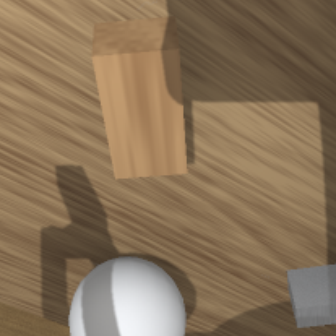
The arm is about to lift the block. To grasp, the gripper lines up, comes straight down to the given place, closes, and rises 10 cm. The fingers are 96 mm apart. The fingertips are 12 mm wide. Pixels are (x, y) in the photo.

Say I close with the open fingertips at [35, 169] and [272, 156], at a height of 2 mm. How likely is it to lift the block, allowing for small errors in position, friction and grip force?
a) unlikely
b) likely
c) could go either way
a
